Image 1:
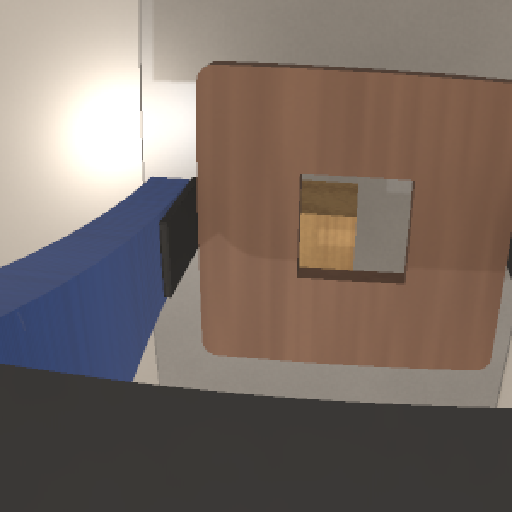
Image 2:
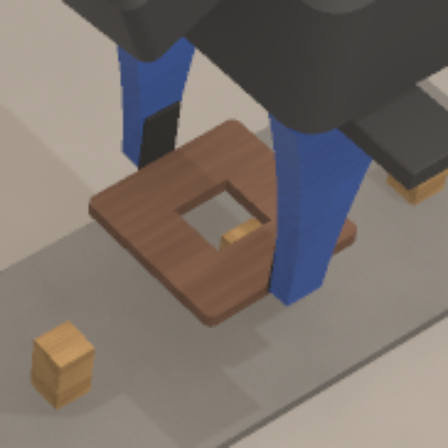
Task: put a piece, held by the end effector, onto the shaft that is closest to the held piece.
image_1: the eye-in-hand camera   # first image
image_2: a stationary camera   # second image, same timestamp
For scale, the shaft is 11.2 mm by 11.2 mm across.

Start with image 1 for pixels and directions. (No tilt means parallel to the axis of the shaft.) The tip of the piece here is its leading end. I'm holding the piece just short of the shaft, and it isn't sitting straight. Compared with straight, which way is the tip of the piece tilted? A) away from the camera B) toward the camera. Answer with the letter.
A
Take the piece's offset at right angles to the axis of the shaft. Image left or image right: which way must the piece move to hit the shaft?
Image left
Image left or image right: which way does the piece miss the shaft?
Image right
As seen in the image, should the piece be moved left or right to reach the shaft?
Left
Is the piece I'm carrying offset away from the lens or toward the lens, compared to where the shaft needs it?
It's offset toward the lens.
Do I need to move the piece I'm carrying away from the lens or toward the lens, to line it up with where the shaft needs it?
I need to move it away from the lens.
